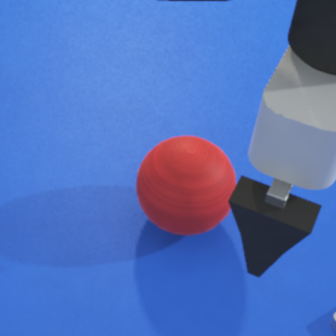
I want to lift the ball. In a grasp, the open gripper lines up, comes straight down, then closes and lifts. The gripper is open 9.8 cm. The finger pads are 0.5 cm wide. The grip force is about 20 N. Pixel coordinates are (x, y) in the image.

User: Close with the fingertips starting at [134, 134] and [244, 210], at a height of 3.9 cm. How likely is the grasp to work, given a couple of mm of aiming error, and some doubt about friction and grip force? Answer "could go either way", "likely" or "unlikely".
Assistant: likely
